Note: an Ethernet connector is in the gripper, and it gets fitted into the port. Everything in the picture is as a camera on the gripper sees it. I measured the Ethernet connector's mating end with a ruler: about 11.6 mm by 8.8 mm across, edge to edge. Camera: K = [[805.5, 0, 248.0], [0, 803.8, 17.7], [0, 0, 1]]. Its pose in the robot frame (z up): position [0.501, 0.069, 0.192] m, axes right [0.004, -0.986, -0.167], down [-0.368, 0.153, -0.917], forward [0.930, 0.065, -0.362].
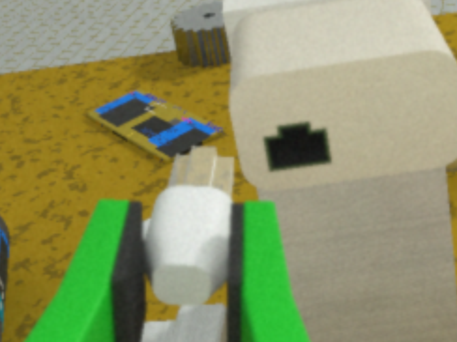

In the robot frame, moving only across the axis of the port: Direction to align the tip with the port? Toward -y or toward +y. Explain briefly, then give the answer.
Move to the right ≈ 19.6 mm, along [0.00, -0.99, -0.16]
Move further from the camera ≈ 2.0 mm, along [0.00, 0.16, -0.99]
y: 19.6 × -0.99 + 2.0 × 0.16 = -19.1 mm
So: -y
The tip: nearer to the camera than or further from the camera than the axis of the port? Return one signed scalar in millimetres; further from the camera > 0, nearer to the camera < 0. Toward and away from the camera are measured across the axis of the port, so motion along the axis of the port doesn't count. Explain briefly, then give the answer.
Tip at (204, 168), port at (297, 150)
Gap along the axis ≈ 10.6 mm
Pushed straight in, it lands at (207, 142)
Its miss has a component of 7.8 px nearer to the camera
Scale that way ≈ 3.99 px/mm
Offset = 7.8 / 3.99 = 2.0 mm
So: -2.0
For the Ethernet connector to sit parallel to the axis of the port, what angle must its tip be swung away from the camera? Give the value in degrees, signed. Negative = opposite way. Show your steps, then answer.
Tip at (204, 168)
30 mm back along its center line: (184, 269)
If it were straight, that would be at (195, 263)
The difference has a component of 6.6 px further from the camera
At about 4.76 px/mm, that's 6.6 / 4.76 = 1.4 mm
Its tail end leans asin(1.4 / 30) = 3° that way, so its tip points nearer to the camera
So: +3
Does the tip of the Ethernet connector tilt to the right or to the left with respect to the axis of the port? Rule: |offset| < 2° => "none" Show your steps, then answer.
Tip at (204, 168)
30 mm back along its center line: (184, 269)
If it were straight, that would be at (195, 263)
The difference has a component of 11.0 px to the left
At about 5.84 px/mm, that's 11.0 / 5.84 = 1.9 mm
Its tail end leans asin(1.9 / 30) = 4° that way, so its tip points to the right
So: right
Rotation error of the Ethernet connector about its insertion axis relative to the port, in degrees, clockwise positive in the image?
+10
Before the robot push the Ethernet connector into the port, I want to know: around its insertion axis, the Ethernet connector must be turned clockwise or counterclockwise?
Counterclockwise
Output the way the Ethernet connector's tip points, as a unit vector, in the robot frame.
[1.00, -0.07, 0.04]
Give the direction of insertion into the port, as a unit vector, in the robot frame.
[1.00, 0.00, 0.00]
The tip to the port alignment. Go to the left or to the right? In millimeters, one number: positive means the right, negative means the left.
+19.6
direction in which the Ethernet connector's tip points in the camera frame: [0.07, -0.41, 0.91]
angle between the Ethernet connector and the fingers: 4°
